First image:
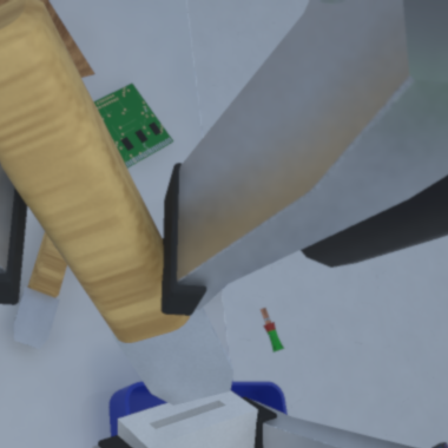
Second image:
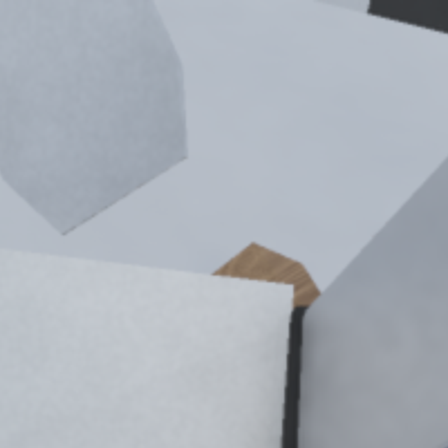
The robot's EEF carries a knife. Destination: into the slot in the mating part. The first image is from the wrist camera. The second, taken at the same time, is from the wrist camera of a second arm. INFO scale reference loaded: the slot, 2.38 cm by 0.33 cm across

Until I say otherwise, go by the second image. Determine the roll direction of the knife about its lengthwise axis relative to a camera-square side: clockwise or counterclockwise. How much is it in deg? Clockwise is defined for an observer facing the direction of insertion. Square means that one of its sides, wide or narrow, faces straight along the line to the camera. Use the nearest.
Clockwise, 21°
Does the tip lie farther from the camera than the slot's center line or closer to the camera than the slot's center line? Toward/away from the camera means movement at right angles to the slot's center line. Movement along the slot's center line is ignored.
Closer
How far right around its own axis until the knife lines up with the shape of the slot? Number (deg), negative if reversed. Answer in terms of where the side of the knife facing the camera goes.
34
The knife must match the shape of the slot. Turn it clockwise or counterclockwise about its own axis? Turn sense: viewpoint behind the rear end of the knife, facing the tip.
Counterclockwise
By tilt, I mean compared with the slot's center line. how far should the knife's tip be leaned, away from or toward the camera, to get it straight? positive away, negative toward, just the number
-10°
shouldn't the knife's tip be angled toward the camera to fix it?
yes
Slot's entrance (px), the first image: [188, 414]
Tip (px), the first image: [201, 397]
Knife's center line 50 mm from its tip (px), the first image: [127, 271]
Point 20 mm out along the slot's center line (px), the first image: [190, 349]
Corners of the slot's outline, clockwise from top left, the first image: [148, 423], [219, 400], [226, 405], [155, 429]
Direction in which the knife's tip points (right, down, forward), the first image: [0.41, 0.62, 0.66]
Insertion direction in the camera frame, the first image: [0.02, 0.91, 0.41]
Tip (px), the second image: [123, 196]
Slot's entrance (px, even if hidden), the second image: [110, 291]
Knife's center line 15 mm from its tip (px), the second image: [60, 61]
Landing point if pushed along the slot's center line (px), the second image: [115, 272]
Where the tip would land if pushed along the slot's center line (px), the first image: [199, 423]
